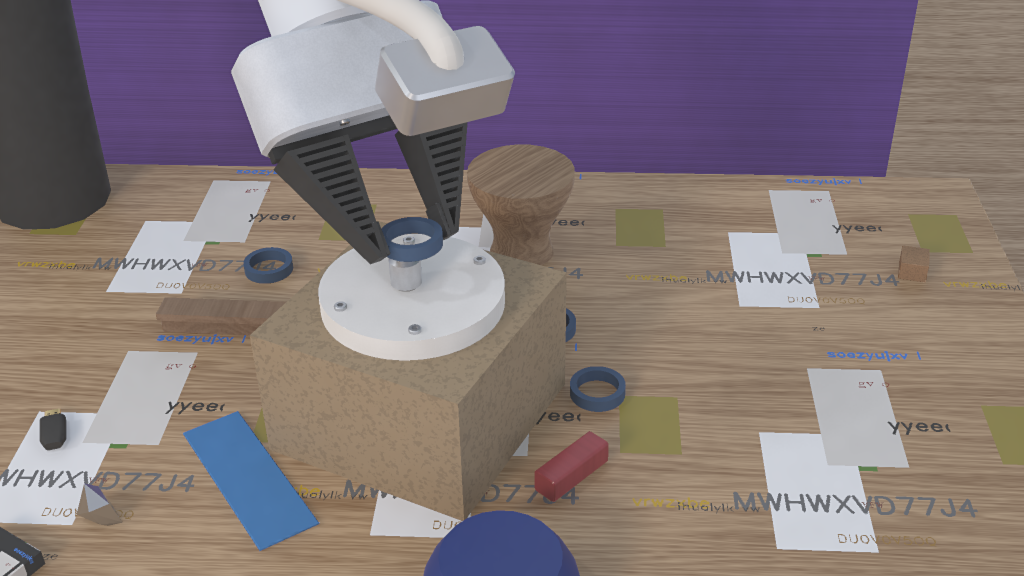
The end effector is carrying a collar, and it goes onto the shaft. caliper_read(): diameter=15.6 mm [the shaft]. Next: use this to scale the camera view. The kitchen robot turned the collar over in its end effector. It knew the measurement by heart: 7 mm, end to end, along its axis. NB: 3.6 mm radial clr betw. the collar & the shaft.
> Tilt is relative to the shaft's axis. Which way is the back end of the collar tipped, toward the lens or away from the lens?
Away from the lens

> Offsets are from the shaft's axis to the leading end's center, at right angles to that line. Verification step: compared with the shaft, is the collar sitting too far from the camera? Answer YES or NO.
NO

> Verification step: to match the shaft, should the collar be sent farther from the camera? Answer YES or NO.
YES

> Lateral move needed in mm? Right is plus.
-3.9 mm
